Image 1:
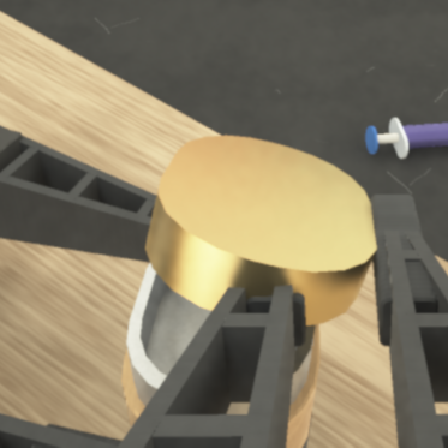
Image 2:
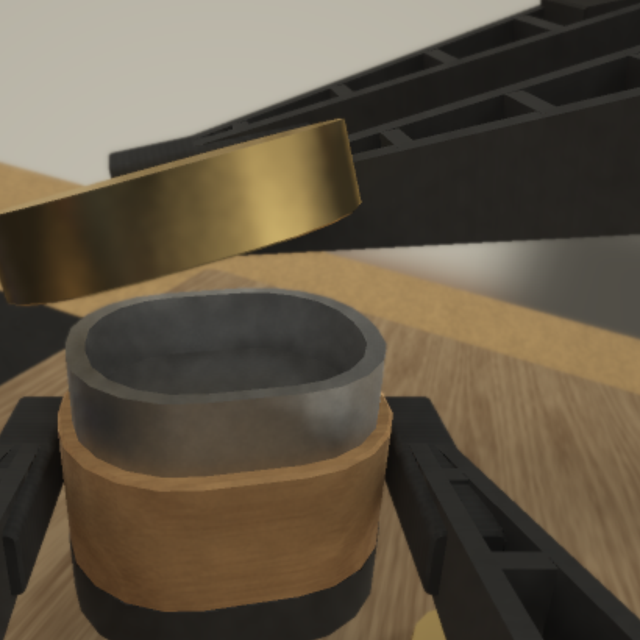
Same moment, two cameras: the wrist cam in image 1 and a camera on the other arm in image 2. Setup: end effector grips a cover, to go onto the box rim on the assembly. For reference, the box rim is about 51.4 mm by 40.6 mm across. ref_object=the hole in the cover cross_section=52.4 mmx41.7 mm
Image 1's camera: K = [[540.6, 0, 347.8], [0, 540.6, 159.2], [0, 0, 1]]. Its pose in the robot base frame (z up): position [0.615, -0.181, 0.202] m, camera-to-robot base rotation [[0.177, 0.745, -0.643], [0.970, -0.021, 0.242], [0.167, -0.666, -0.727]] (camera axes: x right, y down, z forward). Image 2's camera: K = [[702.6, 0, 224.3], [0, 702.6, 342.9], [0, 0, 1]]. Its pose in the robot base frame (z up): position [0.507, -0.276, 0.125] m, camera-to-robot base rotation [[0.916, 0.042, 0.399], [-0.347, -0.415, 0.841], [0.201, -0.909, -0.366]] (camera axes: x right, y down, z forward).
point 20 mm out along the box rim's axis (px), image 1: x=228, y=235

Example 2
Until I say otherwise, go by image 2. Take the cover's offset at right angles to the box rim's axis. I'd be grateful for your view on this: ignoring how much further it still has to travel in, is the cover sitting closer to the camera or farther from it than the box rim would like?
farther

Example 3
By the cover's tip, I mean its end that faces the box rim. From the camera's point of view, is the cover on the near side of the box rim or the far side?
The far side.
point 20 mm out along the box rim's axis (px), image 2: x=226, y=216

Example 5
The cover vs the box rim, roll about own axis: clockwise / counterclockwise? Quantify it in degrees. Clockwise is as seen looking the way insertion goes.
clockwise, 2 deg
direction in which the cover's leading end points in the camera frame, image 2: [0.25, 0.93, 0.28]
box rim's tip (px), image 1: x=228, y=297
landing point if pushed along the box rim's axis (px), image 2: x=184, y=322

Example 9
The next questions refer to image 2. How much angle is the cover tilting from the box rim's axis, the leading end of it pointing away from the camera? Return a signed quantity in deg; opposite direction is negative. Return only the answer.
-10
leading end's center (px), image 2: x=183, y=246
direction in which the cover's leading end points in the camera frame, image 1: [-0.32, 0.88, 0.34]
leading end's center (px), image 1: x=260, y=240

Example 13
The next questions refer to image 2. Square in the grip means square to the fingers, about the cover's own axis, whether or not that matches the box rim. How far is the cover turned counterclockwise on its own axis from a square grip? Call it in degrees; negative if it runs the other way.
3

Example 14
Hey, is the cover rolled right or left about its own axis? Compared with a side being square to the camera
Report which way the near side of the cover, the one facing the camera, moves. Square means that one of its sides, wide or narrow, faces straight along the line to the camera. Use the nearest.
right
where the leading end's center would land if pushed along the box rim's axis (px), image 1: x=258, y=279

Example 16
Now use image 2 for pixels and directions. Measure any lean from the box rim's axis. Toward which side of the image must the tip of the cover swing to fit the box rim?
Left
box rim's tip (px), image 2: x=225, y=336
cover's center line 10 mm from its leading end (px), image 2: x=166, y=185
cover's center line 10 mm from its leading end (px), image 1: x=271, y=202
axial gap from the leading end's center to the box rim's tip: 13.4 mm
